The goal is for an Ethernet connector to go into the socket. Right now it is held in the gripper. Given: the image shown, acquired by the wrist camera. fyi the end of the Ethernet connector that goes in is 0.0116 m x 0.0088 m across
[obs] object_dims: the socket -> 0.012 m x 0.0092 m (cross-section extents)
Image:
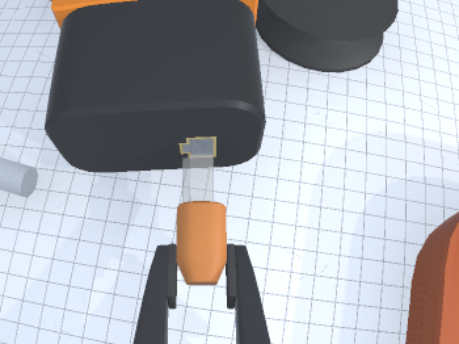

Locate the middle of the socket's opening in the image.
(201, 147)

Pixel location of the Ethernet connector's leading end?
(201, 160)

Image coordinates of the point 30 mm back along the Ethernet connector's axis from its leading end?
(201, 259)

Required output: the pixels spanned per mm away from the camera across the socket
1.5

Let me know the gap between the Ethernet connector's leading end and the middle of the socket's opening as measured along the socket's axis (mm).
4.4 mm

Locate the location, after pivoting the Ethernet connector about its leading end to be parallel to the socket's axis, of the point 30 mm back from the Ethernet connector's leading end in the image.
(205, 259)

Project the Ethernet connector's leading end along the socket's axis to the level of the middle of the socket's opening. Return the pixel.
(201, 147)

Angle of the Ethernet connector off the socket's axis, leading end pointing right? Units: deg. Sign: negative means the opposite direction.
2

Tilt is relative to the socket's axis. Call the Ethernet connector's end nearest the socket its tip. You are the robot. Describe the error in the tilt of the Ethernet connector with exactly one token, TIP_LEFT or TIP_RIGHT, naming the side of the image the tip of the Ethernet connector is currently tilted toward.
TIP_RIGHT
